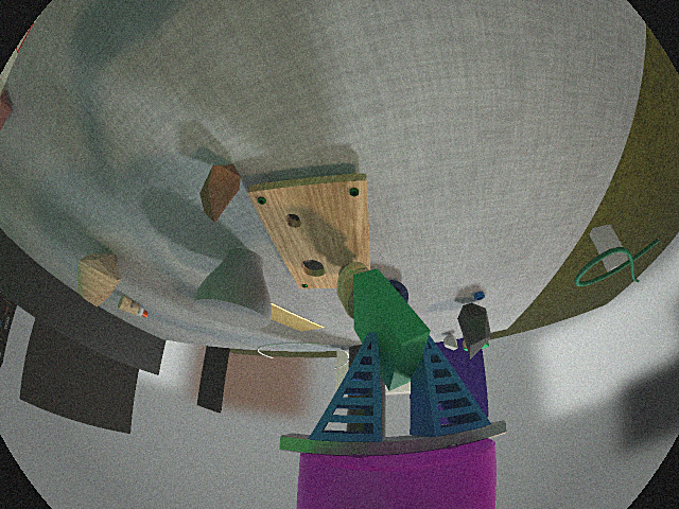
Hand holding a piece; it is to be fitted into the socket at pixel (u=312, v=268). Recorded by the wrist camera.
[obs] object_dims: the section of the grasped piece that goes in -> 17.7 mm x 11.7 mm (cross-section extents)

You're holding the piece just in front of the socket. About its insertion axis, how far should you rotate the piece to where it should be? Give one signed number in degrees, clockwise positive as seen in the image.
-8.1°

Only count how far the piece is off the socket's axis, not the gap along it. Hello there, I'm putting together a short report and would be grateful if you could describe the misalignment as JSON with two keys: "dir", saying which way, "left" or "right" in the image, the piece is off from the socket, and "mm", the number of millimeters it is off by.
{"dir": "right", "mm": 21.7}

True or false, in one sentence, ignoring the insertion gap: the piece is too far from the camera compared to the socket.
False, it is not too far from the camera.

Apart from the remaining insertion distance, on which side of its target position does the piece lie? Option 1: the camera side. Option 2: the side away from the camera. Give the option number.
1

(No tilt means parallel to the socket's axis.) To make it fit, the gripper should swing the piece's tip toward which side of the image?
Right

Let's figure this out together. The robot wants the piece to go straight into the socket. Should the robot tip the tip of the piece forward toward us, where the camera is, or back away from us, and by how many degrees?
Forward toward us, 26.0 degrees.

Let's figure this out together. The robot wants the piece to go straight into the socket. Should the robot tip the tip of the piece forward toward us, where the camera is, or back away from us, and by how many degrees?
Forward toward us, 26.0 degrees.
